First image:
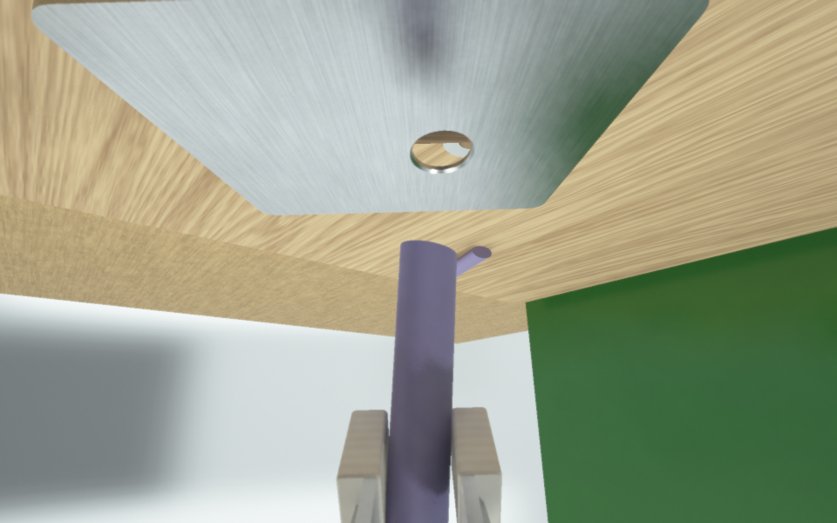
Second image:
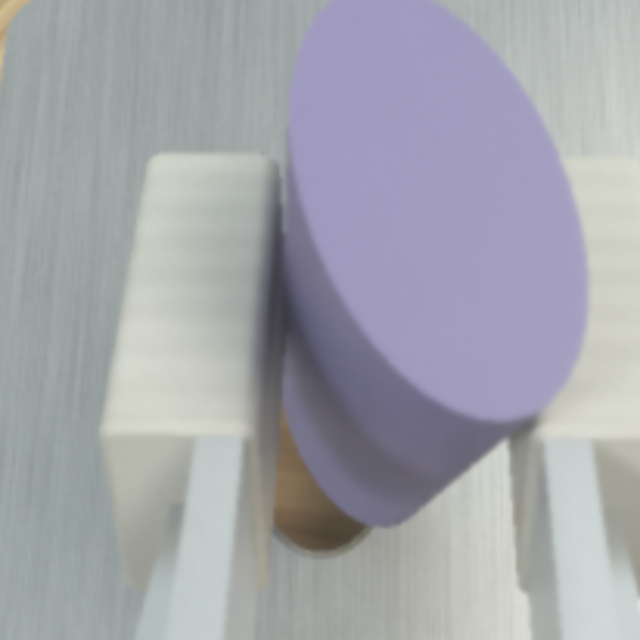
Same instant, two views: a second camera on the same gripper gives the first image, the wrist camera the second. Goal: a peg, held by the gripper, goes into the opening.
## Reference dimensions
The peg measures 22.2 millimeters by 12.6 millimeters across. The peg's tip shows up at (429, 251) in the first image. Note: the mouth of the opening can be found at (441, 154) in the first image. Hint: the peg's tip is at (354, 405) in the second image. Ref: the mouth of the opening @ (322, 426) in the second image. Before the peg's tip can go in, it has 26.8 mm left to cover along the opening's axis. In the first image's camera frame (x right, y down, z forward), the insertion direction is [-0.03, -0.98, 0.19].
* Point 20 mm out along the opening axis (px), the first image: (444, 226)
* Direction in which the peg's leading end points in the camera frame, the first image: [0.05, -0.98, 0.21]
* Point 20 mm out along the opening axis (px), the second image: (314, 396)
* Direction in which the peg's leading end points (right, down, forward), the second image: [-0.06, 0.41, 0.91]
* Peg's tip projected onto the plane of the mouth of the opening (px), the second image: (360, 444)
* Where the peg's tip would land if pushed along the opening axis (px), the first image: (426, 151)
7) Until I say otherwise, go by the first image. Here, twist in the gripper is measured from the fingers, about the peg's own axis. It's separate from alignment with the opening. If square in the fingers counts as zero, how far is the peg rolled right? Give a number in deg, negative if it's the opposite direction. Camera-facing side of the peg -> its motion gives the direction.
-22.2
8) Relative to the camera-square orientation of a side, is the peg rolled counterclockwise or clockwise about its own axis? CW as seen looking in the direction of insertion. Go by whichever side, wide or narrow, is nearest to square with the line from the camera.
Counterclockwise
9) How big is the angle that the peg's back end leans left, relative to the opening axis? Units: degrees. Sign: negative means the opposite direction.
4.1
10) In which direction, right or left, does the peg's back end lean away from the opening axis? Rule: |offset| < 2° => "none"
Left
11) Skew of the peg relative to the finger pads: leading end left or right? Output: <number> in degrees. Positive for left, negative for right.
-4.1
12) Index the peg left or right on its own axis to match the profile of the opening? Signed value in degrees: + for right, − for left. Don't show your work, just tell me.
22.2
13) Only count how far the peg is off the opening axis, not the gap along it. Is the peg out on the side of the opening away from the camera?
No
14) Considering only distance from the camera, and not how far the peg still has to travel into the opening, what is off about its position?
It is too close to the camera
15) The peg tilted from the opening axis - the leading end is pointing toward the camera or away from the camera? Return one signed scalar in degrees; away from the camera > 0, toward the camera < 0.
1.3
